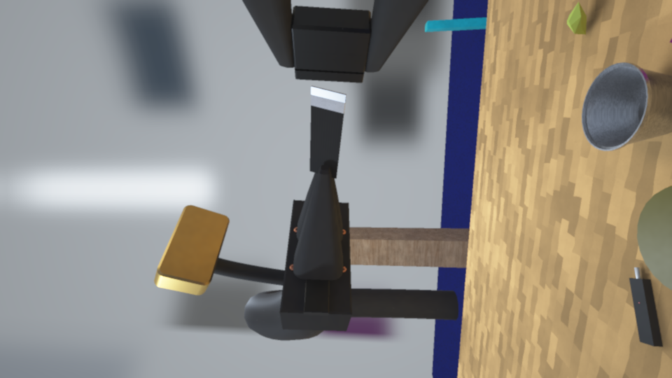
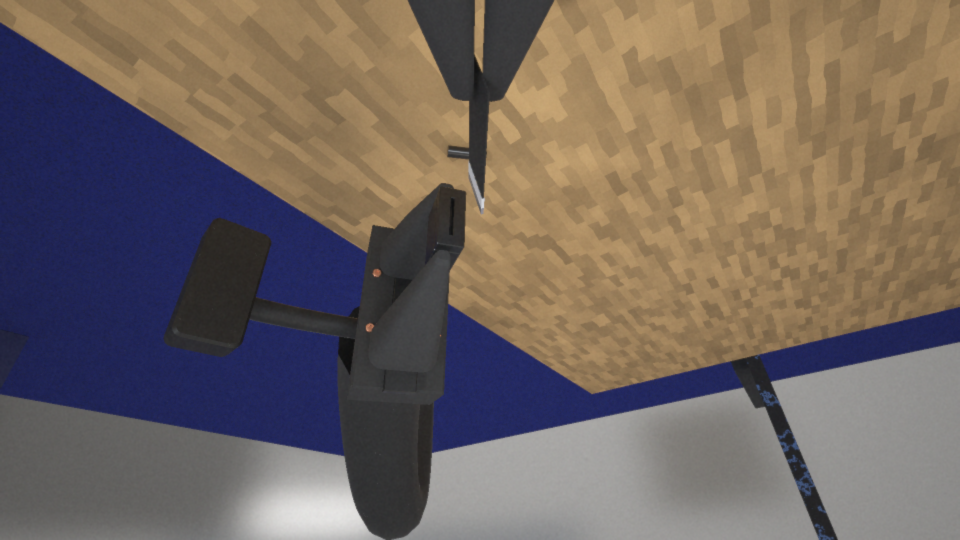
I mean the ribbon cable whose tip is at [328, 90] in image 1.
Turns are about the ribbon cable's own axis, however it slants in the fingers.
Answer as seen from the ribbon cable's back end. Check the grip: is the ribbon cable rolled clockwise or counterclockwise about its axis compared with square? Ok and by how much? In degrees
counterclockwise, 17.3°
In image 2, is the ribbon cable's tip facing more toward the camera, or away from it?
away
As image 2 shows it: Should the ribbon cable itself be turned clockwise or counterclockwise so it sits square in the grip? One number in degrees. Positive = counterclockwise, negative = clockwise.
-17.3
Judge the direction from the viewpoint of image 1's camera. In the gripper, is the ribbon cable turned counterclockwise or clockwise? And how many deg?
clockwise, 17.3°
